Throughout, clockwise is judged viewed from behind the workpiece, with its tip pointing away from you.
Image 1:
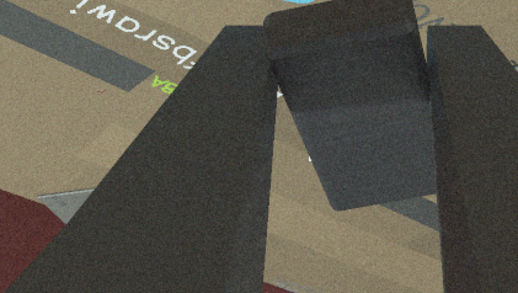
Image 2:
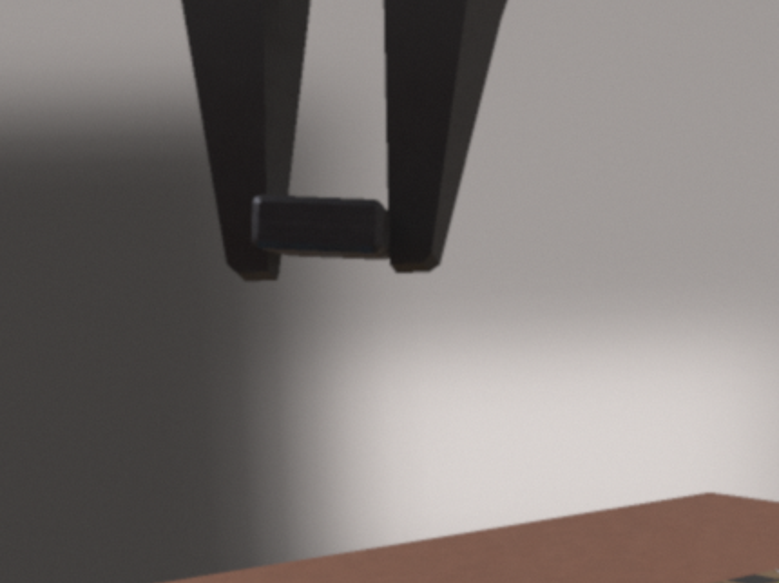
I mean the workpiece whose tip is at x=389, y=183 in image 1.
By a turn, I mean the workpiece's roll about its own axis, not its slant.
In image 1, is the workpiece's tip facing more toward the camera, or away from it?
Away

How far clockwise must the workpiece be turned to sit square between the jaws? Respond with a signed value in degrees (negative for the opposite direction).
5

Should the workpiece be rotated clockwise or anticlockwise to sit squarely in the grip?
Clockwise
